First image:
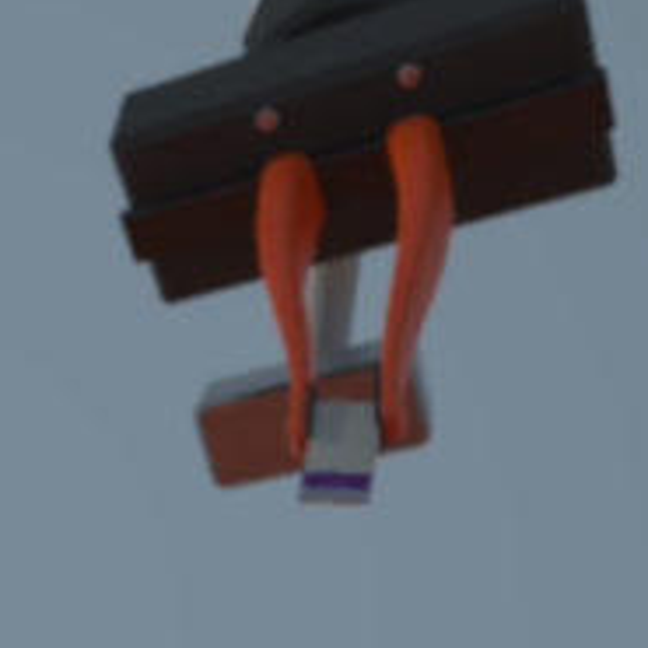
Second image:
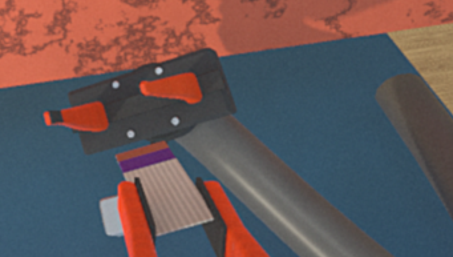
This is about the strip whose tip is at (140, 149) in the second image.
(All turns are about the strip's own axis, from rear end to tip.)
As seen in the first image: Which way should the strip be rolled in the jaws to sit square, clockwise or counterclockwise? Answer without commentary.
Counterclockwise
